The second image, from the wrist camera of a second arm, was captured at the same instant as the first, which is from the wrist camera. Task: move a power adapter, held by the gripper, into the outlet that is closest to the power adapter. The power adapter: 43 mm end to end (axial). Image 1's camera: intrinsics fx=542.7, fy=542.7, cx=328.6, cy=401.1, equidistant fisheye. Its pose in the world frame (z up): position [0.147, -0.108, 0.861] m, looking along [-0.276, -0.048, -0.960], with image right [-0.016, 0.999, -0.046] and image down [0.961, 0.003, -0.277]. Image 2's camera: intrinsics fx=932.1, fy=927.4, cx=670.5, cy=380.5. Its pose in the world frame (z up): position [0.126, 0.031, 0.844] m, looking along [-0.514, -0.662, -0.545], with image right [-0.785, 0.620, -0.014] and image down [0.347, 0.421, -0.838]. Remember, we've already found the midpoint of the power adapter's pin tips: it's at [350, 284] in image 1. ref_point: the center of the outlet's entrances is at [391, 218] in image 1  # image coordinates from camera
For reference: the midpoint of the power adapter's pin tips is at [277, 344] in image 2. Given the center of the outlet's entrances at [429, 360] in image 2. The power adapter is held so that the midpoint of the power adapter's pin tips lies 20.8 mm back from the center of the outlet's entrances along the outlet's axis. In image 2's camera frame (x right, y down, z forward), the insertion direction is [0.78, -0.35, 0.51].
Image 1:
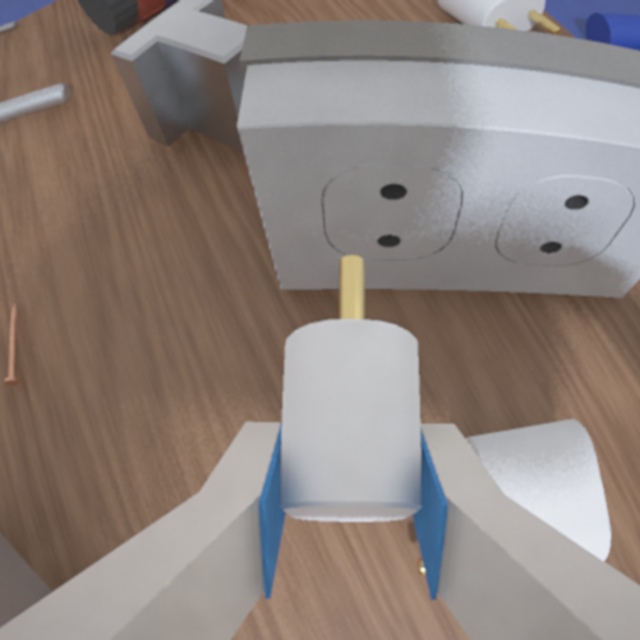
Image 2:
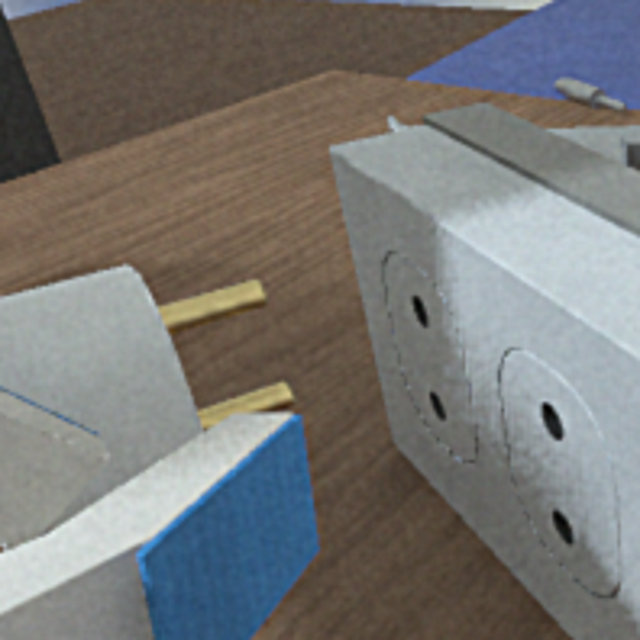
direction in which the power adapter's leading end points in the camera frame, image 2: [0.78, -0.35, 0.51]

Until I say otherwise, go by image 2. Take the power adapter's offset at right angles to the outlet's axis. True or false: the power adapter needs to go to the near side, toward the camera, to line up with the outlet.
True

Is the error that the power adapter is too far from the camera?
Yes
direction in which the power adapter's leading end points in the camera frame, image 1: [0.02, -0.96, 0.28]
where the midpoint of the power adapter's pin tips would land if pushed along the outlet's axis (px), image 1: [350, 198]
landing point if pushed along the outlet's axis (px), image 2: [399, 304]

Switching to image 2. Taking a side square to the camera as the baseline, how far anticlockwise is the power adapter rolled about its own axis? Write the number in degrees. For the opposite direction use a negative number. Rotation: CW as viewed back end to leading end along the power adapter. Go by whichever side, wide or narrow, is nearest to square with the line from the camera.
-30
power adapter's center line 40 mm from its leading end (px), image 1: [349, 495]
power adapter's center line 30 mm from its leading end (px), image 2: [67, 412]

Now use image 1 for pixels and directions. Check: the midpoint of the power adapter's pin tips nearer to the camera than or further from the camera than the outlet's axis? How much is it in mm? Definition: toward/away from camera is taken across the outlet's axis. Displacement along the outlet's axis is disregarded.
nearer, 7 mm
